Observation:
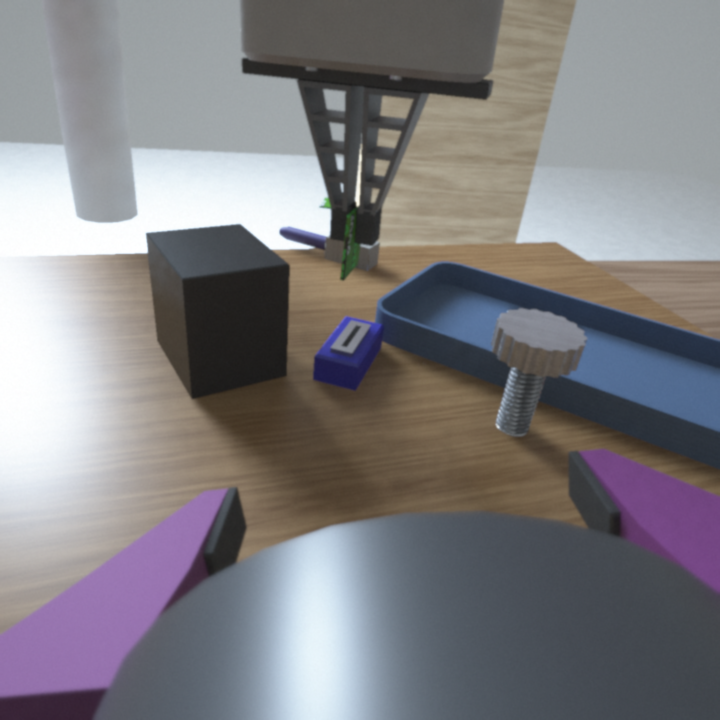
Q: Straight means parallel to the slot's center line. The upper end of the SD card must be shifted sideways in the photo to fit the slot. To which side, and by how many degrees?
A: Left, 2°
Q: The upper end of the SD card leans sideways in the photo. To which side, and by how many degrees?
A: Right, 2°
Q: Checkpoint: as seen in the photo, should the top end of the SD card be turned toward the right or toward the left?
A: left
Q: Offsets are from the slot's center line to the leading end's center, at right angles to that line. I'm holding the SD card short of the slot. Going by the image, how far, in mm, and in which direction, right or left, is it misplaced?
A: 4.3 mm, left
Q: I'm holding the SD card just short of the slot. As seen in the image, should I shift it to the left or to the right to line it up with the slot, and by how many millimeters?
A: To the right, 4.3 mm
